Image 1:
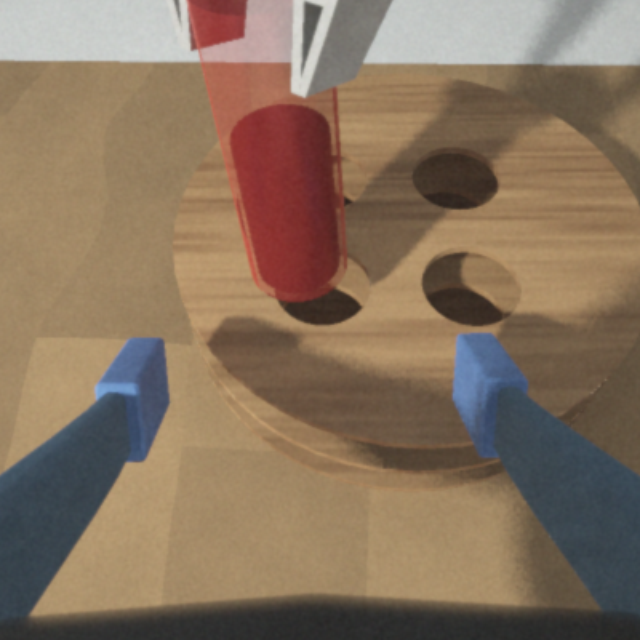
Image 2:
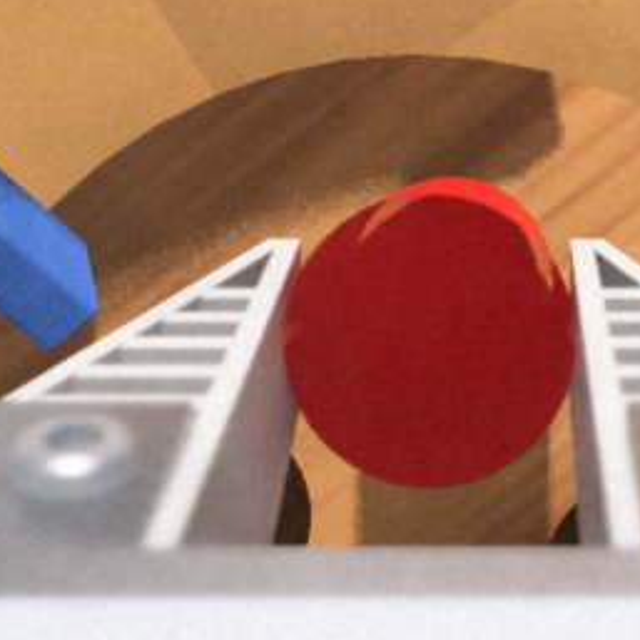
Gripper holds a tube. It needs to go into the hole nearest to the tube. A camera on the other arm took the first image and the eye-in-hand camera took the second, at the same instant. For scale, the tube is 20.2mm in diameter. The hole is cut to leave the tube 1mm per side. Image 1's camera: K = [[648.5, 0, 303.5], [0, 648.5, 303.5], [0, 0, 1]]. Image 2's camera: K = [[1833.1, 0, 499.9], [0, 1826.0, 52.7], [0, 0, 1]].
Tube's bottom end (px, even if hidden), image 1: (299, 266)
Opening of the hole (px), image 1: (322, 284)
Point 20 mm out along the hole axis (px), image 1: (321, 227)
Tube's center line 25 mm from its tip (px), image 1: (285, 174)
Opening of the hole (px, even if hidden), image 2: (455, 328)
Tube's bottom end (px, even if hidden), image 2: (452, 276)
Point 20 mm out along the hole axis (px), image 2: (431, 344)
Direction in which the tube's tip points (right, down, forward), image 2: [0.00, 0.05, 1.00]
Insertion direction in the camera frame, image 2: [0.09, 0.07, 0.99]
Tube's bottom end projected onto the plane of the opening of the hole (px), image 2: (465, 270)
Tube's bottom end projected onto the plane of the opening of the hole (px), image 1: (301, 299)
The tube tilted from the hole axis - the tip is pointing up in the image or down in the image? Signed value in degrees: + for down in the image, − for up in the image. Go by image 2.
-1
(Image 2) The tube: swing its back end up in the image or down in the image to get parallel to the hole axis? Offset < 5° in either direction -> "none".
none
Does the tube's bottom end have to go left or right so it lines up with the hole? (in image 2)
Left
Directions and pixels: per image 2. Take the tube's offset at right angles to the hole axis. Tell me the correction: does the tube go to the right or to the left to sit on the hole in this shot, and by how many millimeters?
To the left, 1.1 millimeters
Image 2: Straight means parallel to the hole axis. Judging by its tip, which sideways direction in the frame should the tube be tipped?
Right
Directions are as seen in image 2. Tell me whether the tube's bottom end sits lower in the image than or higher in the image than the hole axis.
Higher
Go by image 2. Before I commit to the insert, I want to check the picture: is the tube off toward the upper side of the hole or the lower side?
It's off toward the upper side in the picture.
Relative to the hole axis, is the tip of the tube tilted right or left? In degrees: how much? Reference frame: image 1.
3° right
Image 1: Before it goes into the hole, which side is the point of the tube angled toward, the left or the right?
It's angled toward the right.
